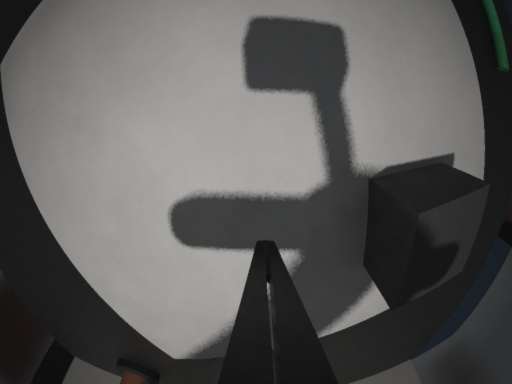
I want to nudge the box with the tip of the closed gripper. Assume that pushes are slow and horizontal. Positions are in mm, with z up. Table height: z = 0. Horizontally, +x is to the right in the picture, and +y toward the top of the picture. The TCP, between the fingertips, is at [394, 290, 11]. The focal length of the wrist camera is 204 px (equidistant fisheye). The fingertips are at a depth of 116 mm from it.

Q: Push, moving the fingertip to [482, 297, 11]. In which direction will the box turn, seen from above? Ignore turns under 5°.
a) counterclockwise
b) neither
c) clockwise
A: b

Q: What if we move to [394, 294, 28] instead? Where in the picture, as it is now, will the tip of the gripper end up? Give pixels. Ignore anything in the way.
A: [267, 256]

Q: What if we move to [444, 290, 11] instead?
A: [344, 239]
